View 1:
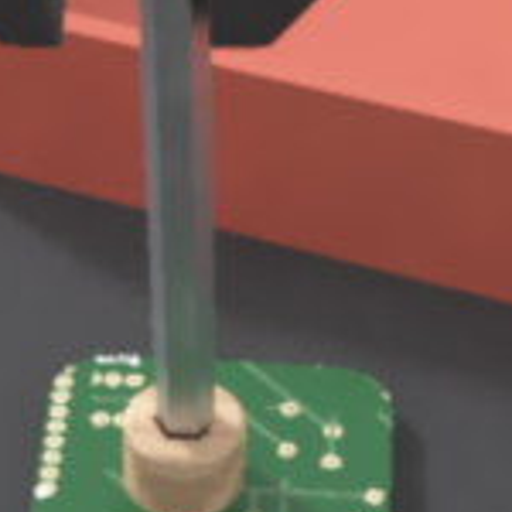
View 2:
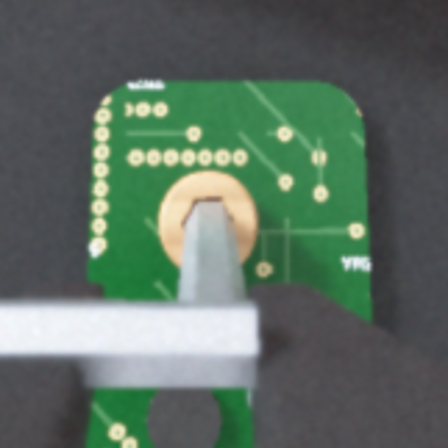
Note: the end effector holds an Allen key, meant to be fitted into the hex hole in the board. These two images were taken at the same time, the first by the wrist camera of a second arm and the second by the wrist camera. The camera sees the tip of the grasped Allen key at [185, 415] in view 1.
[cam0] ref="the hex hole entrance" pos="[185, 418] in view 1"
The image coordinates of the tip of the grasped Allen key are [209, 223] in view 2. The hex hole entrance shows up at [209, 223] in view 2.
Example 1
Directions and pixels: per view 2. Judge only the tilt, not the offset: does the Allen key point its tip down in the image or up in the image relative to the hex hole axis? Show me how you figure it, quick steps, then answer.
Tip at [209, 223]
50 mm back along its center line: [214, 336]
If it were straight, that would be at [243, 251]
The difference has a component of 85.9 px down in the image
At about 17.84 px/mm, that's 85.9 / 17.84 = 4.8 mm
Its rear end leans asin(4.8 / 50) = 6° that way, so its tip points up in the image
So: Up
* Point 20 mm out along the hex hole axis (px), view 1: [192, 223]
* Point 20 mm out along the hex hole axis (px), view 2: [218, 231]
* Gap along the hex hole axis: 0.4 mm
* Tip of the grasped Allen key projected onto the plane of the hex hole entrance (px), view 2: [209, 223]
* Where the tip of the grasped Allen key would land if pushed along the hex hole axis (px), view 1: [185, 418]

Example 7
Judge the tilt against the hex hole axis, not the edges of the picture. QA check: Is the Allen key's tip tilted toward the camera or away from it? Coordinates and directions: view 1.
The tip is tilted 5° away from the camera.
